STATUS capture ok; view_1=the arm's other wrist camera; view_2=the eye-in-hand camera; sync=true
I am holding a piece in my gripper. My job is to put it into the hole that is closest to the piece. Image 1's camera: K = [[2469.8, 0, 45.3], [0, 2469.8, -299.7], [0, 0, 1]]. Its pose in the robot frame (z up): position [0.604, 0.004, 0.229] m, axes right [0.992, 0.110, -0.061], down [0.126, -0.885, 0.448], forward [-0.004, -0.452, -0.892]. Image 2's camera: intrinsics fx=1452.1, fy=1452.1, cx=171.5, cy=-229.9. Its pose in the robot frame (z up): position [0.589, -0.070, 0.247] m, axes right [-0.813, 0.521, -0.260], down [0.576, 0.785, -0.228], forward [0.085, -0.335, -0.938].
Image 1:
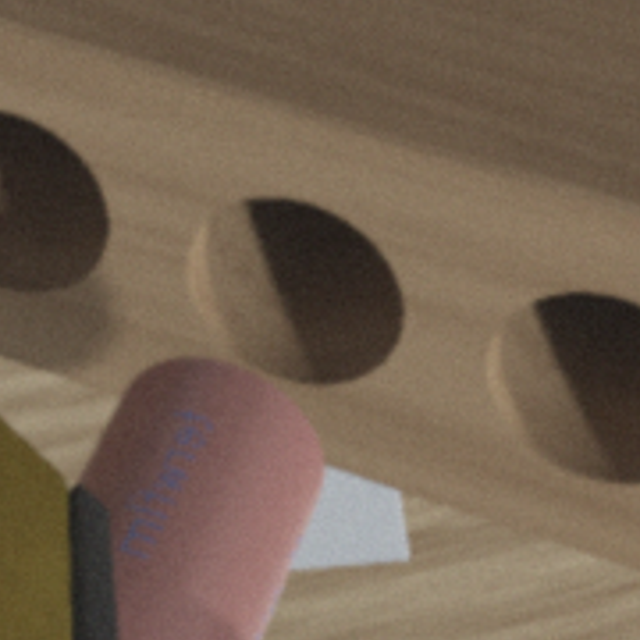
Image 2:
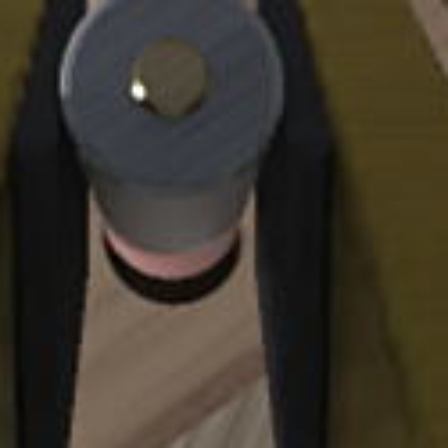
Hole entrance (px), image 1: (294, 292)
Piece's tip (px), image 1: (222, 441)
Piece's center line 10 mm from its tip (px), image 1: (153, 585)
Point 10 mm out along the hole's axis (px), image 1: (236, 414)
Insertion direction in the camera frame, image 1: [0.37, -0.40, 0.84]
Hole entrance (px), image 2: (173, 229)
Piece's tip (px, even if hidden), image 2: (172, 204)
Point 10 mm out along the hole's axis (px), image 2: (173, 214)
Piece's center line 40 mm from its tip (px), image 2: (172, 98)
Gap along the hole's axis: 11.5 mm
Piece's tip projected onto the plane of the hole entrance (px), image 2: (172, 222)
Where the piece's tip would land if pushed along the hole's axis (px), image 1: (289, 299)
